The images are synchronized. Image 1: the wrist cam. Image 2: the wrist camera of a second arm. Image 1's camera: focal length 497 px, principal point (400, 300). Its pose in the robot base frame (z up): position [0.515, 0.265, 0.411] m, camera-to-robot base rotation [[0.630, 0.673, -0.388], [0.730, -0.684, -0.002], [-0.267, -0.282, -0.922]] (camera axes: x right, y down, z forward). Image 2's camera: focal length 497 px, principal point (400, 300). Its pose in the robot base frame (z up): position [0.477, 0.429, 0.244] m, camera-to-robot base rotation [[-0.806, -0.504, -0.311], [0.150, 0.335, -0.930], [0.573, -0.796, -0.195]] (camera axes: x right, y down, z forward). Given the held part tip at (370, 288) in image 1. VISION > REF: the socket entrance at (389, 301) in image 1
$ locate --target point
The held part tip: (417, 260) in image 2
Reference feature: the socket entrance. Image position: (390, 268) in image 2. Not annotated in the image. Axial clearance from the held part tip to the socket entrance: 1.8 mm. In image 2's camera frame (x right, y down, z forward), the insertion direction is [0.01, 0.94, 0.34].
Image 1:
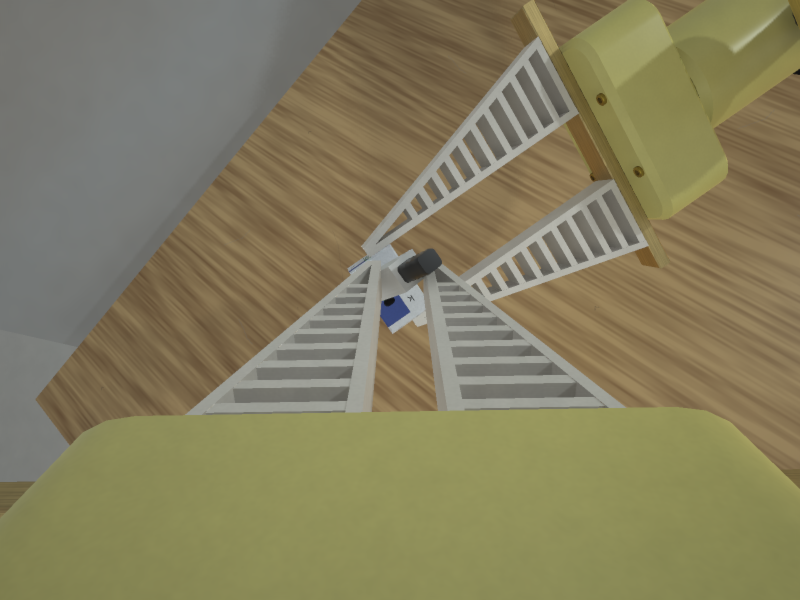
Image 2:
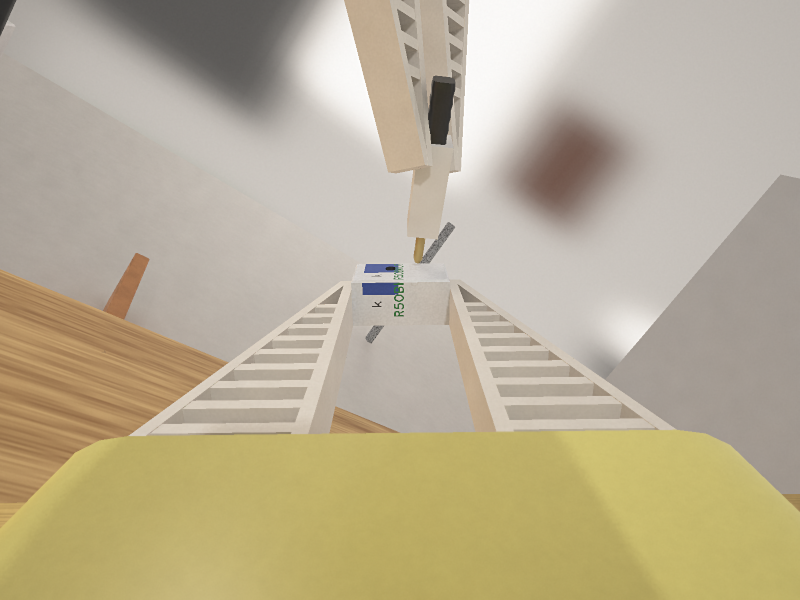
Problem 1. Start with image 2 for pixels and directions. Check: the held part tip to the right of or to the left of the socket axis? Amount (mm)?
Right, 9.6 mm
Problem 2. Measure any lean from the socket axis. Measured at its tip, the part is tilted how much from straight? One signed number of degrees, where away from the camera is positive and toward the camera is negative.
+18.4°
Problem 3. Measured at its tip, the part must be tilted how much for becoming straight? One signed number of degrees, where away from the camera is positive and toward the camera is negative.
-18.4°
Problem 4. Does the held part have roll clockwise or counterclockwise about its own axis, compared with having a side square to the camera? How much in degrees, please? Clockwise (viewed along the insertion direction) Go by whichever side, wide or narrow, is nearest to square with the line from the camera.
Hard to tell from this view: probably between 18.0 deg clockwise and 17.0 deg counterclockwise. A closer look or another angle would help.
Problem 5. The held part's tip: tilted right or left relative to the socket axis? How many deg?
Left, 6.5 deg
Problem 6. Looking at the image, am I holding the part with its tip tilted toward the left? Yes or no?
Yes
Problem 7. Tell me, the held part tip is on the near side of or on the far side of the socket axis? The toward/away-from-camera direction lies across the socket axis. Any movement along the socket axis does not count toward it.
Far side
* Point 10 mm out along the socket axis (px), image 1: (392, 305)
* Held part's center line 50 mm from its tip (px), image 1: (415, 267)
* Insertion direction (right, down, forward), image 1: [-0.16, -0.17, 0.97]
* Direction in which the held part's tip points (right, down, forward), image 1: [-0.34, 0.11, 0.93]
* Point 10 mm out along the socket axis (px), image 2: (390, 240)
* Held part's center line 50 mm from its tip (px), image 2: (438, 121)
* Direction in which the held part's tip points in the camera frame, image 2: [-0.10, 0.78, 0.62]
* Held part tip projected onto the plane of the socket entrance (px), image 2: (417, 265)
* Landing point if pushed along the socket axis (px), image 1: (370, 287)
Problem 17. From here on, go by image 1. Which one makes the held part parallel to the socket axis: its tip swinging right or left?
Right
